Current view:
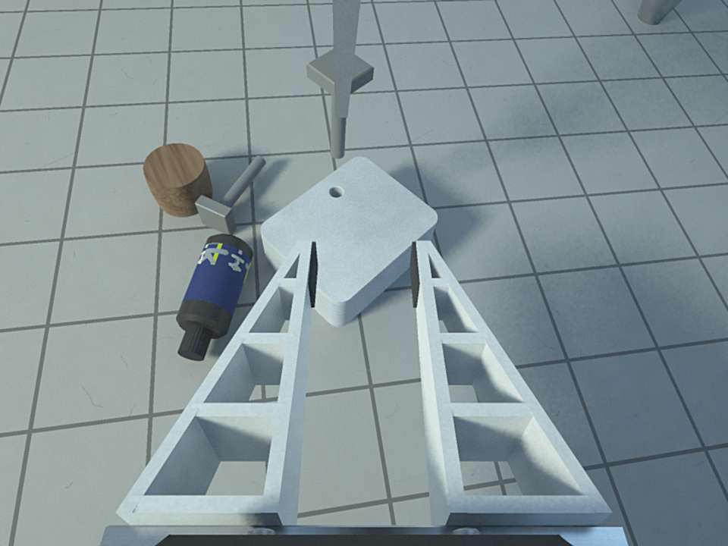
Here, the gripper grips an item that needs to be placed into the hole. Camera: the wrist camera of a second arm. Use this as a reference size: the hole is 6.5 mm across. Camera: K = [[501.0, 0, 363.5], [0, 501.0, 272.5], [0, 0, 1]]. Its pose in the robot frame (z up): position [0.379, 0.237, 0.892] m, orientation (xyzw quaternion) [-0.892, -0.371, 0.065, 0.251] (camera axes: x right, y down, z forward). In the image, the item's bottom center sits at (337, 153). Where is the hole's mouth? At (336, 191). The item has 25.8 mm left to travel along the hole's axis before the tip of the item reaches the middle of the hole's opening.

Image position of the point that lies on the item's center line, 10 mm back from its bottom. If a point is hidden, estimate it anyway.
(338, 136)
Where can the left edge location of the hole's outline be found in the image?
(329, 191)
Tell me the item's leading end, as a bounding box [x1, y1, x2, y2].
[330, 148, 344, 159]
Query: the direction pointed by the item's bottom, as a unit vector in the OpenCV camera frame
[-0.07, 0.50, 0.86]
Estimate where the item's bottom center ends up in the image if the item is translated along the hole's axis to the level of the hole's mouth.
(336, 191)
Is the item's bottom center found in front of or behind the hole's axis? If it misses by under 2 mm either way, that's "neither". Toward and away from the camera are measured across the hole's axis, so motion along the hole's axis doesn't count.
neither
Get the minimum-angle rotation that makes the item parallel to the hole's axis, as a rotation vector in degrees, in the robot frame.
[0, 0, 0]
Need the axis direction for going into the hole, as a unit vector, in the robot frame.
[0.00, 0.00, -1.00]
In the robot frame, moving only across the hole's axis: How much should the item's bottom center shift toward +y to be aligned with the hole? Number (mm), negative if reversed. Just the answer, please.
-0.1
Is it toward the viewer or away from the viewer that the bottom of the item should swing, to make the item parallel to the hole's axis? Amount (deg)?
0°
